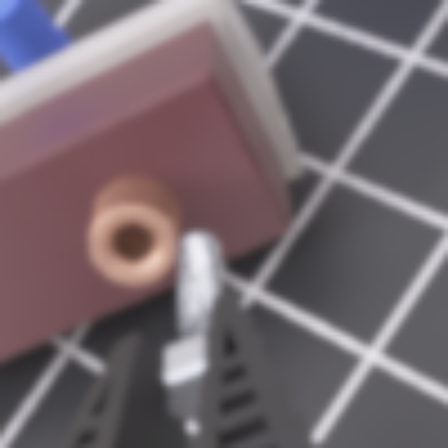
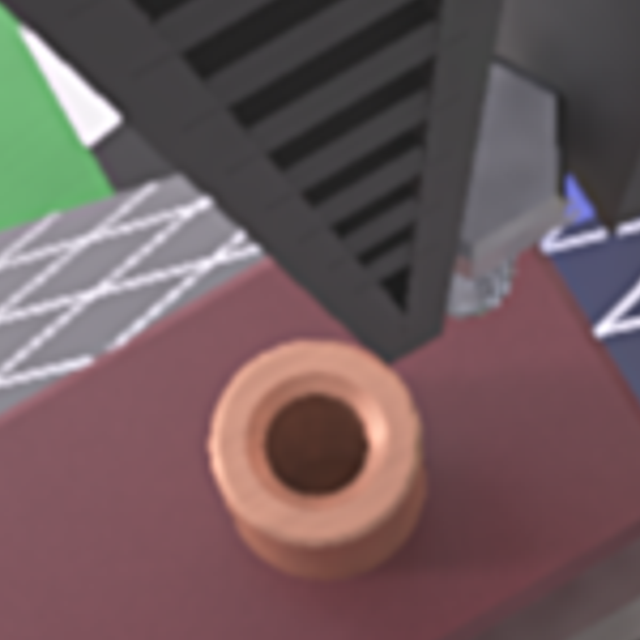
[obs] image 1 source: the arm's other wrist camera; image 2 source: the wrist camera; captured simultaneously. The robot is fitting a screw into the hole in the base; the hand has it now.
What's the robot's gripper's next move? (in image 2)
Swing the screw's rear end 7° away from the viewer, pivoting on its tip. Shift the screw 10.5 mm to the left and 5.8 mm toward the viewer. Then push it straight in.
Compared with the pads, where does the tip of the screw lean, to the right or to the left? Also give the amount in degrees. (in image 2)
4° right
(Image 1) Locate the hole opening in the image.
(133, 247)
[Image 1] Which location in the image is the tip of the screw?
(199, 250)
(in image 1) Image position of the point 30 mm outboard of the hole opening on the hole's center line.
(123, 349)
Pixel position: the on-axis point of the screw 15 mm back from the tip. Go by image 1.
(200, 314)
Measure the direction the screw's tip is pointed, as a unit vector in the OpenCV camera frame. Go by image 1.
[-0.01, -0.63, 0.77]
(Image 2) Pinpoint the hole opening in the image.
(315, 441)
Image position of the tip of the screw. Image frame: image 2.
(464, 269)
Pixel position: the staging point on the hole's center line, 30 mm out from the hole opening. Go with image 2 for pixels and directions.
(282, 302)
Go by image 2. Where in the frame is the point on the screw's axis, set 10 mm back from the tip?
(466, 237)
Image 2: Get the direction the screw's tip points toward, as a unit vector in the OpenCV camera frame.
[0.02, -0.02, 1.00]
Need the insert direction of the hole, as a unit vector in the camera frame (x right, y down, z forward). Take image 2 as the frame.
[0.04, 0.11, 0.99]
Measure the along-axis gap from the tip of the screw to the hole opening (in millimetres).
13.4
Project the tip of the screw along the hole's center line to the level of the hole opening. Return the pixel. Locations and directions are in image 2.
(465, 334)
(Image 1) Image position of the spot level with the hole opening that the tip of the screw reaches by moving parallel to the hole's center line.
(199, 209)
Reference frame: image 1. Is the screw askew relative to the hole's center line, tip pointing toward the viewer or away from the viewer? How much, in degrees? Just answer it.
7° toward
